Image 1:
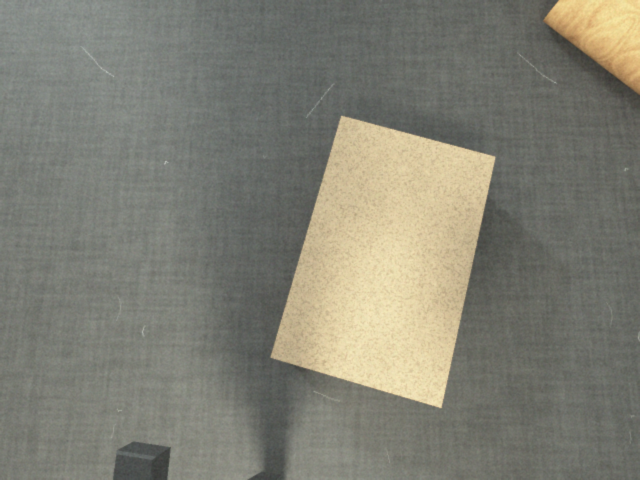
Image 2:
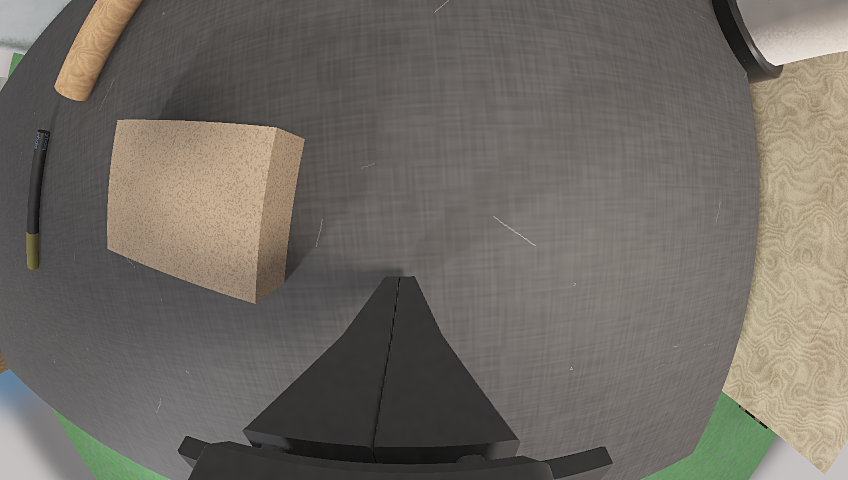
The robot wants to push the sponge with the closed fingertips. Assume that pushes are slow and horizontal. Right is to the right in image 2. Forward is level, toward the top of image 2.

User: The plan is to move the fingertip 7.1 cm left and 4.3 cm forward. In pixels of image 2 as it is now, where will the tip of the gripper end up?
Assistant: (249, 191)

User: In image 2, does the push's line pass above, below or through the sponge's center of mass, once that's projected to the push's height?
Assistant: Above it

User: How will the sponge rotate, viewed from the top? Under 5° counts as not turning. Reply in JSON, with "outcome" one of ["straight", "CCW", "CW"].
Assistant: {"outcome": "CCW"}

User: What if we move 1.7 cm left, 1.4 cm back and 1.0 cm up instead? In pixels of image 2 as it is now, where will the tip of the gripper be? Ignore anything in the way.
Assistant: (360, 321)

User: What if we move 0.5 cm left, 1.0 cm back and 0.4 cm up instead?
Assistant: (390, 307)
